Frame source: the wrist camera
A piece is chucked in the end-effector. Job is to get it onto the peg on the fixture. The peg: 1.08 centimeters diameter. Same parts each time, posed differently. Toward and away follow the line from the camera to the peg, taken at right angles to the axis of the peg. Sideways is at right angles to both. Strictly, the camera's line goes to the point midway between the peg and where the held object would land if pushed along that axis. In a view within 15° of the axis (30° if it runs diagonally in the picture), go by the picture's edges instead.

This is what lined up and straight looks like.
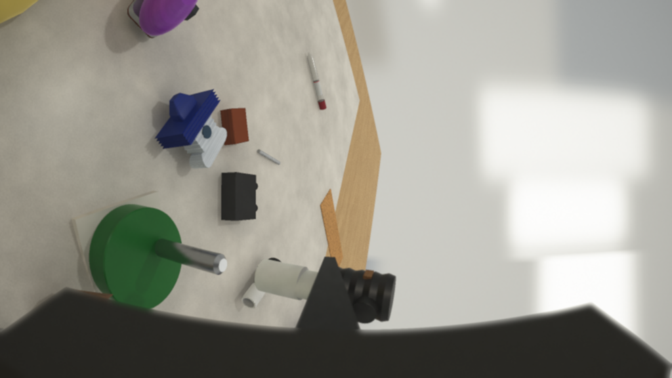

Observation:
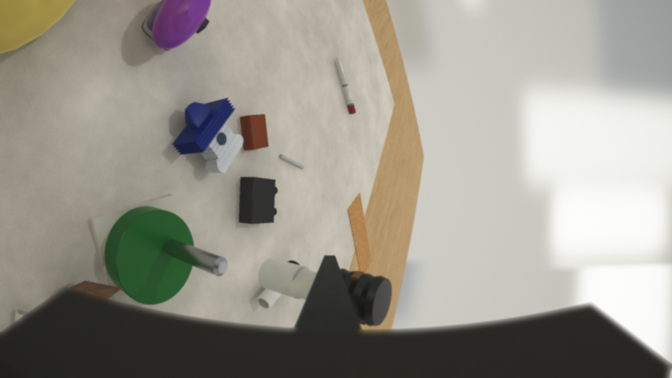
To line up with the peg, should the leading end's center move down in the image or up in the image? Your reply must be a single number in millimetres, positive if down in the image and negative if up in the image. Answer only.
4.7
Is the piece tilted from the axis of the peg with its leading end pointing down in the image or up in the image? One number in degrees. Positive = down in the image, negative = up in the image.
0
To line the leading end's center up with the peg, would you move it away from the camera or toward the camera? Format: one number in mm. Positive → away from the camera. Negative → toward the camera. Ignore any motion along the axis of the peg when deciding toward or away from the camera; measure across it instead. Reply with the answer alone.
-2.8
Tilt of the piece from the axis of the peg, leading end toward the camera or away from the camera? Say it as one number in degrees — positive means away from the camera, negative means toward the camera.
7
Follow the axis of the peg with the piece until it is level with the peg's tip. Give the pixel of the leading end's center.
(229,260)

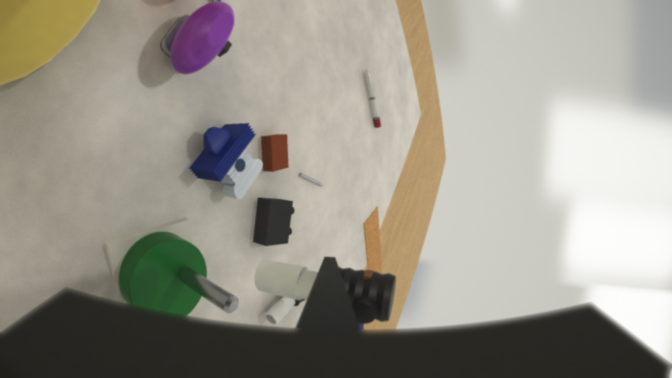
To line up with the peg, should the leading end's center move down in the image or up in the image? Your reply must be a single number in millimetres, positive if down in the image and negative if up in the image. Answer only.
21.0
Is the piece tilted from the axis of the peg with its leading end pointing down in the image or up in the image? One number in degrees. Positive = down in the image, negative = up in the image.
12
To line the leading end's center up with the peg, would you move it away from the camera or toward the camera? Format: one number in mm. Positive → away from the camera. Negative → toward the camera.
20.3
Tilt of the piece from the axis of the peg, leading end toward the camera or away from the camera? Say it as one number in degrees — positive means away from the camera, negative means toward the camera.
-6
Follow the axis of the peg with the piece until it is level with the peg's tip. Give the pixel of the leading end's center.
(230,259)

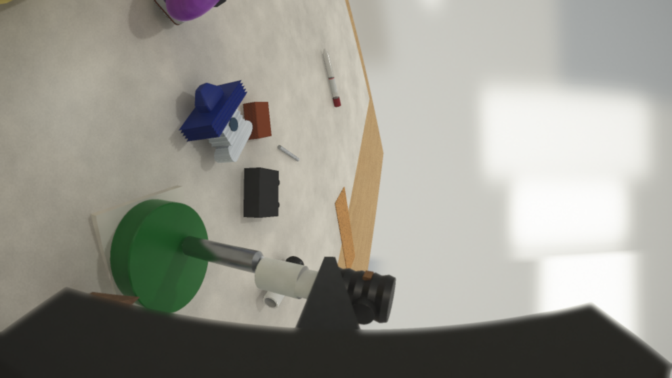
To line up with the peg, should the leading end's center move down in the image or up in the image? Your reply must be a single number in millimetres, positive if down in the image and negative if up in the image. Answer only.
-4.3
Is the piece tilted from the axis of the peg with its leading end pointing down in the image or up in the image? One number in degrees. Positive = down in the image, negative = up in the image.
-1
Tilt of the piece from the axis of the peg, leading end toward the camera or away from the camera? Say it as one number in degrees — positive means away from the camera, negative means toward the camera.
0
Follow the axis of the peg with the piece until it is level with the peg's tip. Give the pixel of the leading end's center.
(260,272)

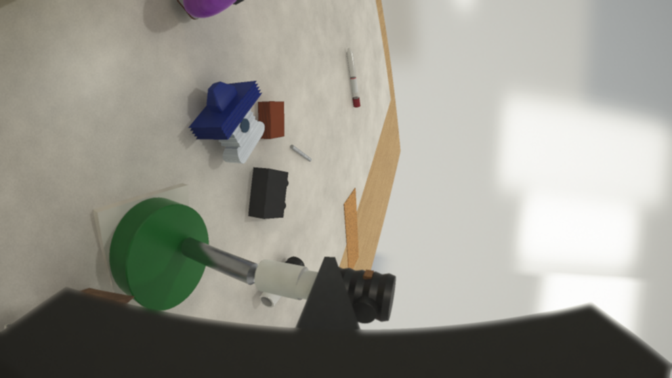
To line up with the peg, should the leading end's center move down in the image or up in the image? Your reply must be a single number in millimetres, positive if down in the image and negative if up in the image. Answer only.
1.2
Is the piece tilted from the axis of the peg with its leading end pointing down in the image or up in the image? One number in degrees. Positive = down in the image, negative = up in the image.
7
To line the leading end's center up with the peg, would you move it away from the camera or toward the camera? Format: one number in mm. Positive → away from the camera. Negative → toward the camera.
0.8
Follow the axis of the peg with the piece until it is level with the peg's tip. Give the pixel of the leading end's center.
(256,272)

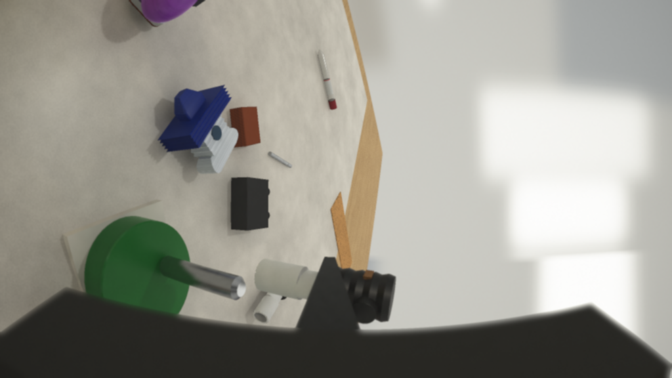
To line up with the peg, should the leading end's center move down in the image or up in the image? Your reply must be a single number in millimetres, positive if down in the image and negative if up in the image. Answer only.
8.7
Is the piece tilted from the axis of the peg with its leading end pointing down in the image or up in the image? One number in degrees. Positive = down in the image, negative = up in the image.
0
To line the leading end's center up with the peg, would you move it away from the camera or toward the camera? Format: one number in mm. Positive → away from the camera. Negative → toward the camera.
-11.9
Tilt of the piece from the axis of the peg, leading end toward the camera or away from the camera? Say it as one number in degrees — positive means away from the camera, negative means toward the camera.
0
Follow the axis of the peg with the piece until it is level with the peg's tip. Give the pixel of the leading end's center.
(259,273)
